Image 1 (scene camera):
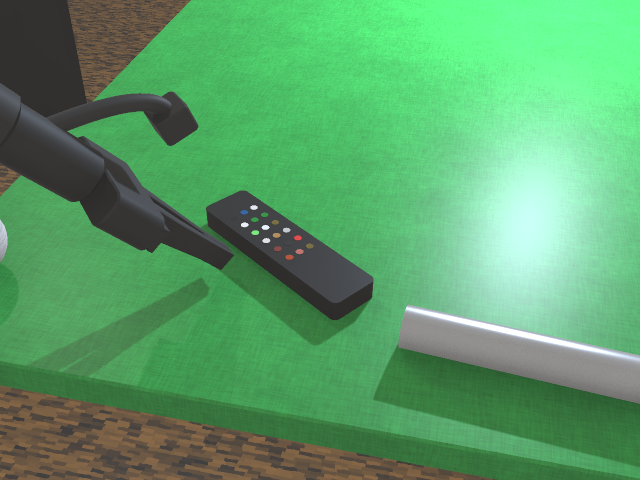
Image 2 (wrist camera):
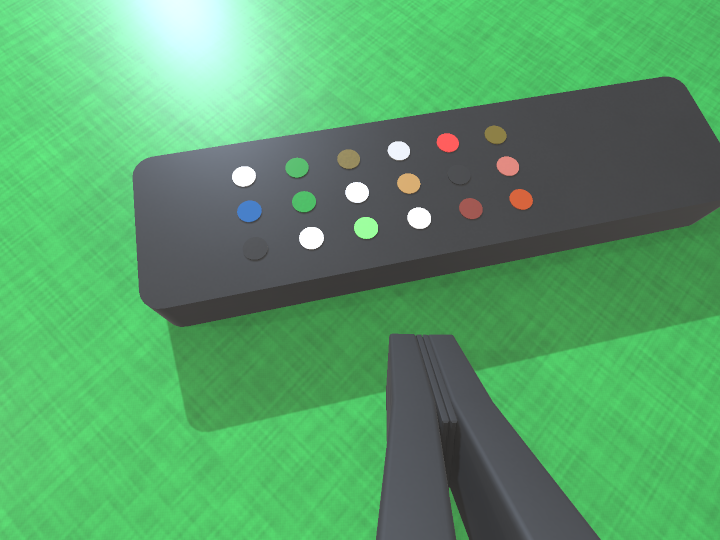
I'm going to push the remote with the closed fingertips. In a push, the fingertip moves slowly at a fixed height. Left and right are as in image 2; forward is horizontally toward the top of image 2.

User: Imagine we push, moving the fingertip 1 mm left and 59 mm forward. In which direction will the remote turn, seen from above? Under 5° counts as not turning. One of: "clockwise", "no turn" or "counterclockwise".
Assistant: clockwise

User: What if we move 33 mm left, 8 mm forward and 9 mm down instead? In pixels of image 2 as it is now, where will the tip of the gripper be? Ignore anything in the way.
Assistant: (299, 342)

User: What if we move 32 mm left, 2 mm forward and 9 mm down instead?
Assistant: (301, 361)
